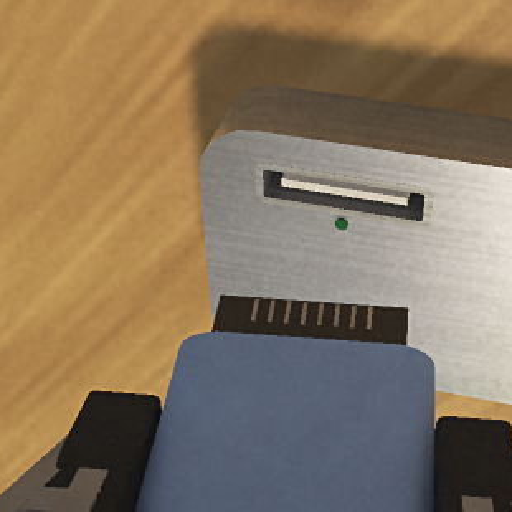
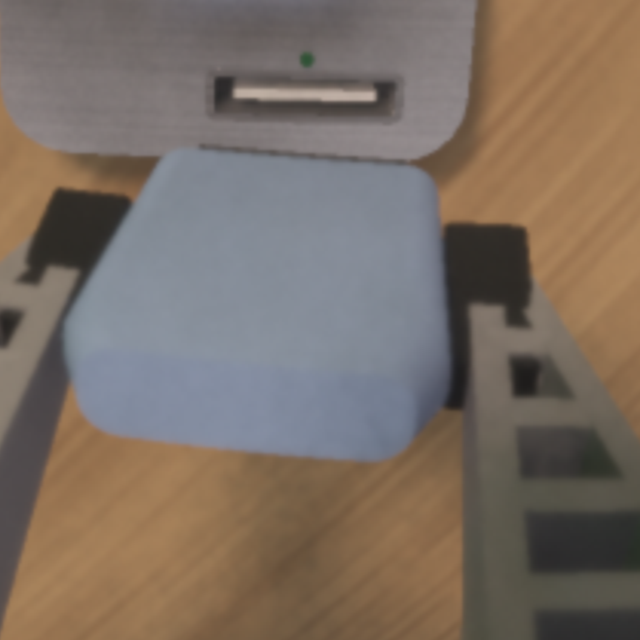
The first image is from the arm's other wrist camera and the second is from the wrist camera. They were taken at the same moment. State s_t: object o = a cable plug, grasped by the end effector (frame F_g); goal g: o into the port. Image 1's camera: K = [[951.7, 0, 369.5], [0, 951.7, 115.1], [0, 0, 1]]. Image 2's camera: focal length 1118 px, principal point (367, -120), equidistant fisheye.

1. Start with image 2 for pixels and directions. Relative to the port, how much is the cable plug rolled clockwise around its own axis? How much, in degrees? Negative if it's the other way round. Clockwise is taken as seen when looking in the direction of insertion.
0
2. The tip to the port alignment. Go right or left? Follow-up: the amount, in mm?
Right, 2 mm
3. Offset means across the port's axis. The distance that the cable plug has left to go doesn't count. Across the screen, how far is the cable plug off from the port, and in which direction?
2 mm to the left
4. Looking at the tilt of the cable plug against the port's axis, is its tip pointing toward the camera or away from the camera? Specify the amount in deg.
Away, 4°
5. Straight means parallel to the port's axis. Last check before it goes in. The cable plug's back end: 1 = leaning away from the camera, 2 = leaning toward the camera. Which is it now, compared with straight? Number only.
2
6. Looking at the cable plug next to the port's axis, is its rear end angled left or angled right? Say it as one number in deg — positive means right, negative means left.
-7
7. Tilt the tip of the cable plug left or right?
Left
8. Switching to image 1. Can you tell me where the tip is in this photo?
(314, 312)
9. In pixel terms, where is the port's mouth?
(342, 195)
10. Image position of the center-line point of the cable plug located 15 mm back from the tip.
(300, 414)
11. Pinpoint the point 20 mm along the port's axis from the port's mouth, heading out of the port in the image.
(308, 291)
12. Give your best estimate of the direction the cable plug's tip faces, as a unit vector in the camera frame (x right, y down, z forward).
[0.06, -0.61, 0.79]
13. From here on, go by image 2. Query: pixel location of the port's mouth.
(305, 97)
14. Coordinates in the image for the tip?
(301, 170)
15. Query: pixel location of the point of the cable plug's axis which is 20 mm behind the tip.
(282, 245)
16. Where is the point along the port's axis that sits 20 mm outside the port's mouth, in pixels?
(314, 159)
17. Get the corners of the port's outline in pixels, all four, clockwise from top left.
(214, 76), (396, 80), (393, 116), (214, 112)
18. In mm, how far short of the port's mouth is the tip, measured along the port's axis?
23 mm
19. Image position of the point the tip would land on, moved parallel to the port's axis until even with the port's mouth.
(293, 96)
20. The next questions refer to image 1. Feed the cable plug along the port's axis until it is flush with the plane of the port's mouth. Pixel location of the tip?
(353, 197)
